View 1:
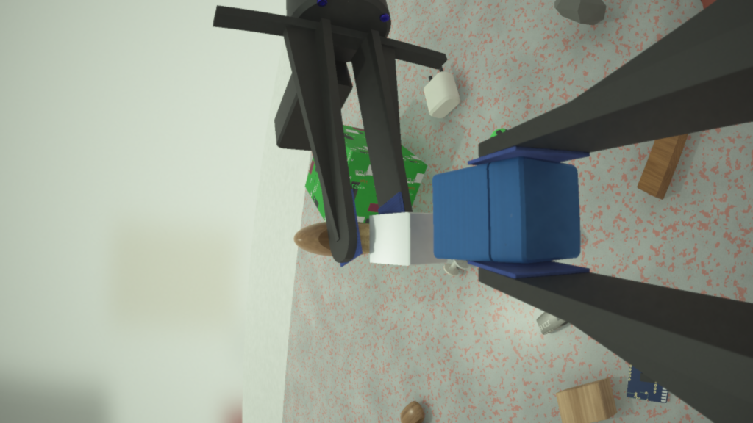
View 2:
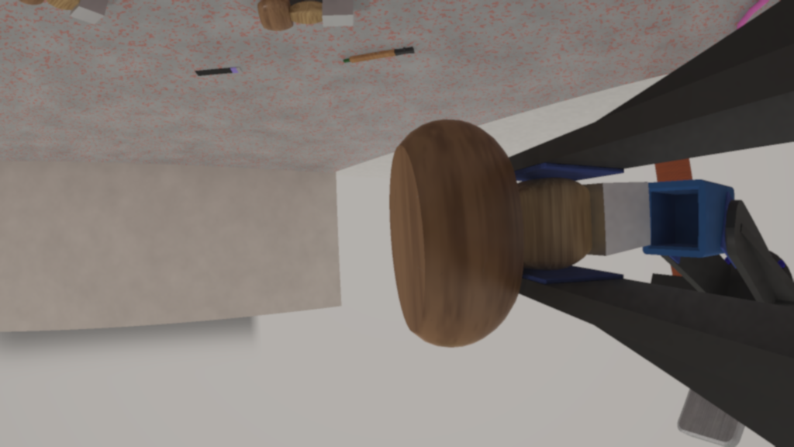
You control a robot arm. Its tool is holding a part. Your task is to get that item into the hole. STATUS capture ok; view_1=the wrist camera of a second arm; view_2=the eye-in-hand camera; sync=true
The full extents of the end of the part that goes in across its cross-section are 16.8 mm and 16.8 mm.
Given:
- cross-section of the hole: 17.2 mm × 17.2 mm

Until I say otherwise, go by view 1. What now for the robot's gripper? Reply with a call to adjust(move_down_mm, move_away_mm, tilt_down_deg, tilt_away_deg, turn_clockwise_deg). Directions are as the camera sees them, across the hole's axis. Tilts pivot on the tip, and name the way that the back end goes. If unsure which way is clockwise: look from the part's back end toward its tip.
adjust(-6.2, -1.0, 0, 5, 0)
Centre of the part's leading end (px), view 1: [429, 238]
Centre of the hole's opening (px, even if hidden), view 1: [465, 216]
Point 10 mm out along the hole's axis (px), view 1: [443, 218]
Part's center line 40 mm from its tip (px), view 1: [364, 238]
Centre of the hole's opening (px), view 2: [673, 218]
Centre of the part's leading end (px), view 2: [625, 213]
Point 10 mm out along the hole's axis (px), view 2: [658, 218]
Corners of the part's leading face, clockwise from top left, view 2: [602, 186], [648, 183], [650, 242], [604, 240]
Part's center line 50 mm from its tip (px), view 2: [493, 230]
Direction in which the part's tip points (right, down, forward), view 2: [0.88, -0.08, 0.46]
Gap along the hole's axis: 19 mm
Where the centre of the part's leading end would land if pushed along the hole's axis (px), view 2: [656, 214]
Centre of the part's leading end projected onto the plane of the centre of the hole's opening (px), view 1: [468, 238]
